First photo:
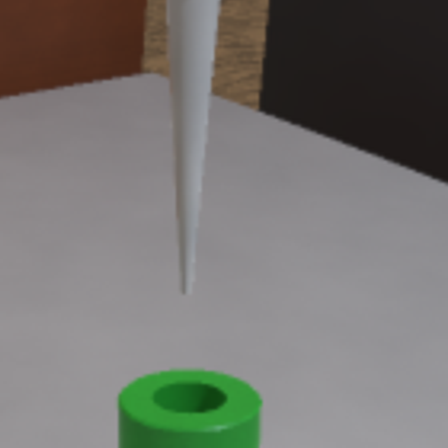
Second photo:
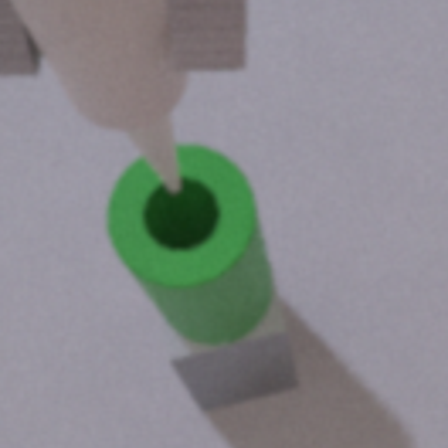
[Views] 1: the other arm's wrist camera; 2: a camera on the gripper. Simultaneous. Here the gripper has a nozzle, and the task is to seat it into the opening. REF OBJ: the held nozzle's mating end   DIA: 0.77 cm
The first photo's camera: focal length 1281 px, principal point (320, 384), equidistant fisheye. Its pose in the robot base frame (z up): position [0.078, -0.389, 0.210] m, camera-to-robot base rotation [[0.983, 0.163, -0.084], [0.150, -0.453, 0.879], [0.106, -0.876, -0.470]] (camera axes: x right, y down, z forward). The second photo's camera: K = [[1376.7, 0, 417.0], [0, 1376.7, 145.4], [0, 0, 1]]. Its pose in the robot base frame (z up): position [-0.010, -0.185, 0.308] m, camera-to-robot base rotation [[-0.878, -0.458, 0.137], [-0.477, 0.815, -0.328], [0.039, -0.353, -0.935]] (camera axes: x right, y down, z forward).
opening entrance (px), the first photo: (189, 397)
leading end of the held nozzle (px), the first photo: (186, 292)
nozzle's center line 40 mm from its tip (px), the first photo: (192, 14)
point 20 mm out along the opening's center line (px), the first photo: (192, 270)
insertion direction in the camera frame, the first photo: [-0.06, 0.91, 0.41]
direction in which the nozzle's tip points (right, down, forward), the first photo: [-0.05, 0.91, 0.41]
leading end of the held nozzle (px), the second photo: (174, 186)
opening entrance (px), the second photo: (181, 214)
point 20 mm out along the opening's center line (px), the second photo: (165, 179)
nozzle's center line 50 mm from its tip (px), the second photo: (121, 60)
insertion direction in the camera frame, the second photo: [-0.06, 0.27, 0.96]
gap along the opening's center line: 17 mm
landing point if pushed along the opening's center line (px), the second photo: (187, 214)
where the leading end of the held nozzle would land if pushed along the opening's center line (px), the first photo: (184, 397)

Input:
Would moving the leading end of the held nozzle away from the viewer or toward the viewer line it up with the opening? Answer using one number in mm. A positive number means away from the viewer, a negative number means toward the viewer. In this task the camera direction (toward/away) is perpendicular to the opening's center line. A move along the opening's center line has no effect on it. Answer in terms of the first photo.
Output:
0

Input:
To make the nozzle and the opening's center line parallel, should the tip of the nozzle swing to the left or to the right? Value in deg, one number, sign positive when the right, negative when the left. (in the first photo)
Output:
0
